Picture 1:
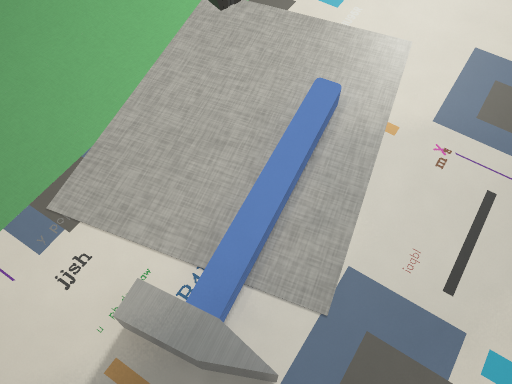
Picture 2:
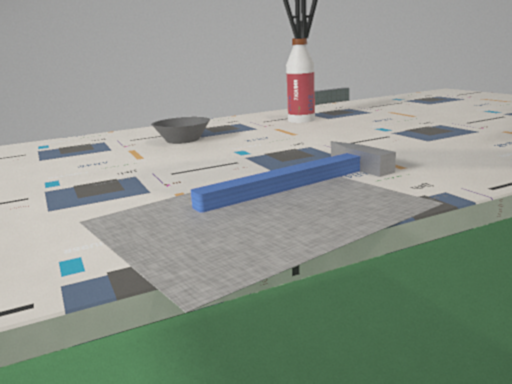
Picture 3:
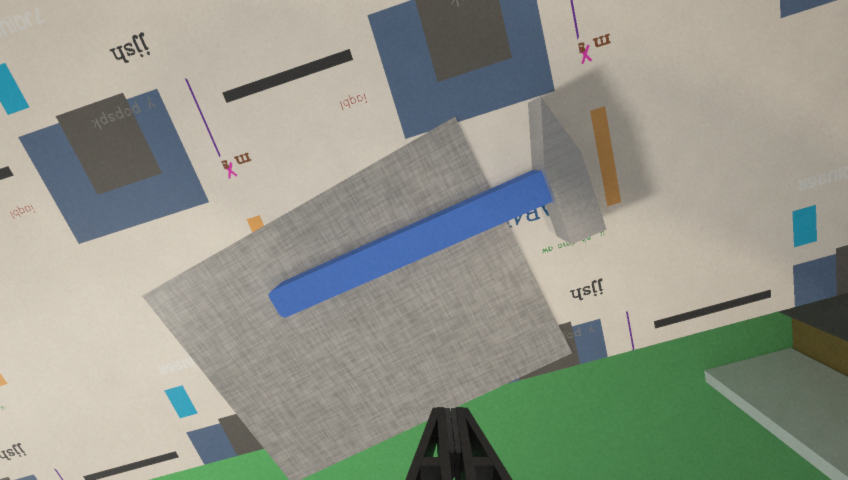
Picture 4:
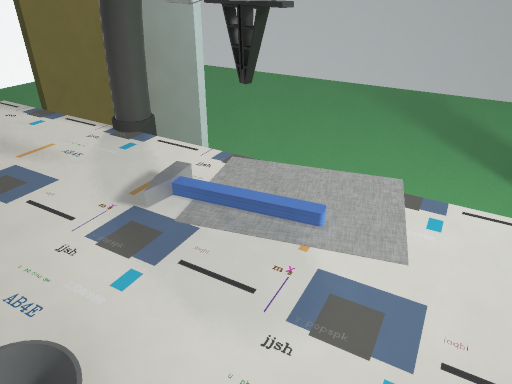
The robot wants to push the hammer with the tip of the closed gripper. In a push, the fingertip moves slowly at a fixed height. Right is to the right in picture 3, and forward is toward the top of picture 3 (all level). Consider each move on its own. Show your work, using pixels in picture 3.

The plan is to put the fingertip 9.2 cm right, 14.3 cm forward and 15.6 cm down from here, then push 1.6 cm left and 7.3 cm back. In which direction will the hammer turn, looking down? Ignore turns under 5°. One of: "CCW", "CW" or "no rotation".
Center of mass: (542, 190)
Path: (567, 75) to (536, 181)
Looking along the push, its line passes 0.4 cm right of the center of mass.
The fingertip meets that side 37° from head-on, so it slides along it, and the force ends up right of the center of mass.
That turns it counterclockwise.
Answer: CCW

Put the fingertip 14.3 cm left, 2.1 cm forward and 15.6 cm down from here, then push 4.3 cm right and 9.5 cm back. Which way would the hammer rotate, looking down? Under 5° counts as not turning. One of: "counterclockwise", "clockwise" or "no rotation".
Center of mass: (542, 190)
Path: (249, 244) to (314, 353)
Looking along the push, its line passes 22.0 cm right of the center of mass.
Pushing on the right turns it counterclockwise.
Answer: counterclockwise

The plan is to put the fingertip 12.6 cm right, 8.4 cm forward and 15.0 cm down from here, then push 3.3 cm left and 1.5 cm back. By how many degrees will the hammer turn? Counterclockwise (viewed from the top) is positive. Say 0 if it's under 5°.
Center of mass: (542, 190)
Path: (609, 162) to (561, 183)
Looking along the push, its line passes 0.1 cm left of the center of mass.
That leaves almost no lever to turn it.
Answer: 0

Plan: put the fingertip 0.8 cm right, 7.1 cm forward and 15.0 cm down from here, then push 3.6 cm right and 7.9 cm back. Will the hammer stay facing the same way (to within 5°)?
Center of mass: (542, 190)
Path: (446, 179) to (490, 282)
Looking along the push, its line passes 6.2 cm right of the center of mass.
Pushing on the right turns it counterclockwise.
Answer: No.

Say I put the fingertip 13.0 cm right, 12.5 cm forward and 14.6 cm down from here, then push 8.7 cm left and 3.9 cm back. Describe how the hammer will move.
Center of mass: (542, 190)
Path: (627, 100) to (495, 159)
Looking along the push, its line passes 3.5 cm right of the center of mass.
Pushing on the right turns it counterclockwise.
Answer: It slides, and turns counterclockwise by about 45° (seen from above).

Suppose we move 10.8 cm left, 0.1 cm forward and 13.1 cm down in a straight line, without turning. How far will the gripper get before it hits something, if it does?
Path of the gripper's tip: (449, 420) to (283, 281)
Height above the table: 16.5 cm to 3.4 cm
Nothing is in the way.
Answer: All the way
